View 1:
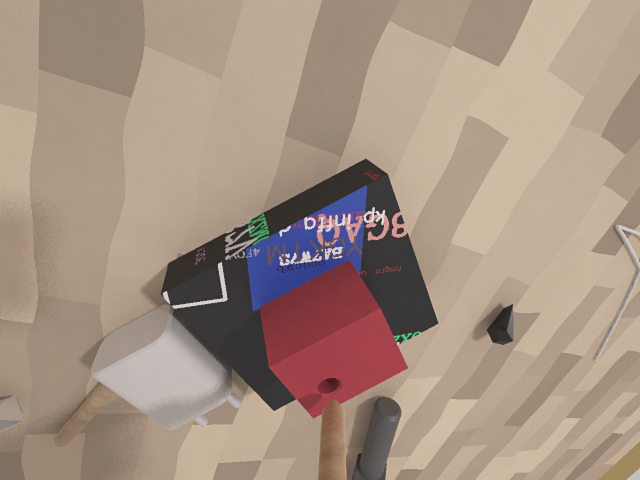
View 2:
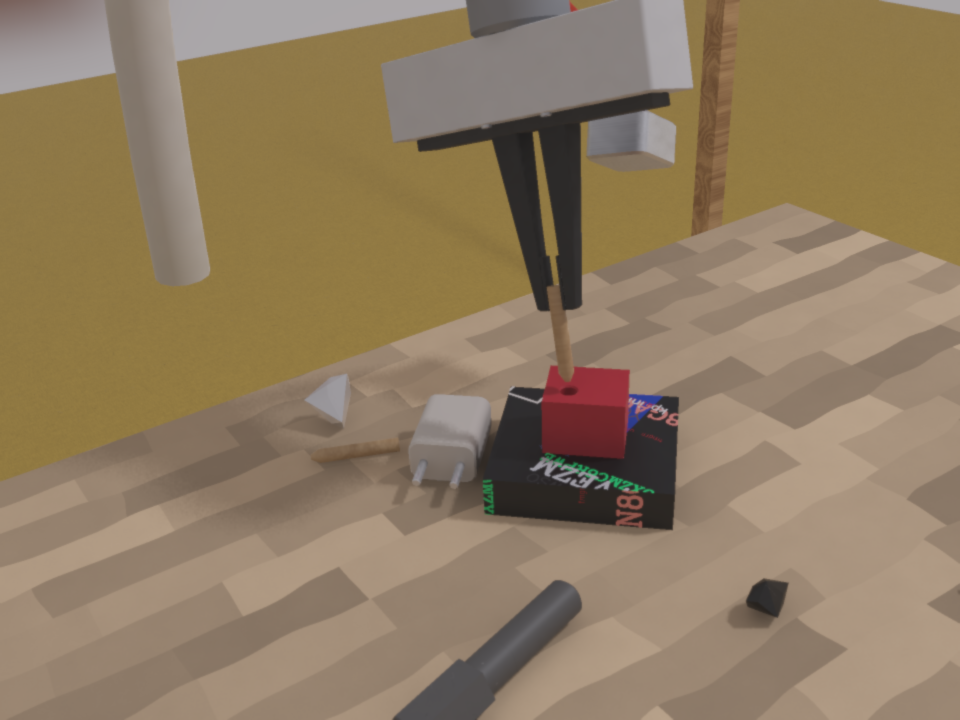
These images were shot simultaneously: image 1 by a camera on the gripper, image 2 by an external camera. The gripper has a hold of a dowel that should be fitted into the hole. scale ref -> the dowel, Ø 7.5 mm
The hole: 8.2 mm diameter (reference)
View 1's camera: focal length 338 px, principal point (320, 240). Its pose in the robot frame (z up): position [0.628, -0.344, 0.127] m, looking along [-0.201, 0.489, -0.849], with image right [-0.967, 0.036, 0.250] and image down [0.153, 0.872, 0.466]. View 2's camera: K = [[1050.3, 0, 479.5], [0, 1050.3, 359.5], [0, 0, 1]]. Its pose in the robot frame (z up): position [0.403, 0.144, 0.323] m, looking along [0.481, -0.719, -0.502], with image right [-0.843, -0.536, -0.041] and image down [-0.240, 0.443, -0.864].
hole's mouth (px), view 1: (329, 387)
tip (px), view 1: (333, 402)
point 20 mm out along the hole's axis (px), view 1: (347, 443)
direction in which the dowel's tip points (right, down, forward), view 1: [0.05, -0.26, 0.96]
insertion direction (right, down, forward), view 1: [-0.25, -0.47, 0.85]
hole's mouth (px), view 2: (568, 390)
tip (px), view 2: (567, 381)
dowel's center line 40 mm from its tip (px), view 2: (556, 300)
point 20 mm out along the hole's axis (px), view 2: (568, 354)
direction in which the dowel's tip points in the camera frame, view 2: [0.15, 0.98, 0.15]
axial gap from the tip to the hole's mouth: 6 mm
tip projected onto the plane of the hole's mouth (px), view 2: (567, 391)
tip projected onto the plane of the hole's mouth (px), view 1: (329, 389)

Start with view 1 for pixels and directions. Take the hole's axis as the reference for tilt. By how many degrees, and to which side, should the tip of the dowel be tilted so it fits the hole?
14° to the left

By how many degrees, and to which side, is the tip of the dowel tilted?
14° to the right

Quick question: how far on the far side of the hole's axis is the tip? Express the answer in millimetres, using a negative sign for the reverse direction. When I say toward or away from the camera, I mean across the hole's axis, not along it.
1

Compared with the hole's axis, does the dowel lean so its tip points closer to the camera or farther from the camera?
farther

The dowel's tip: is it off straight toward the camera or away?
Away, by 17°.

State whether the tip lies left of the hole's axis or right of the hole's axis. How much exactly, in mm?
0 mm

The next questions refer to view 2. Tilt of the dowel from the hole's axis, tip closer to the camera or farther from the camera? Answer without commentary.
closer

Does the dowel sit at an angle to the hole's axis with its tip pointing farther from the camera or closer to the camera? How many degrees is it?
closer, 21°
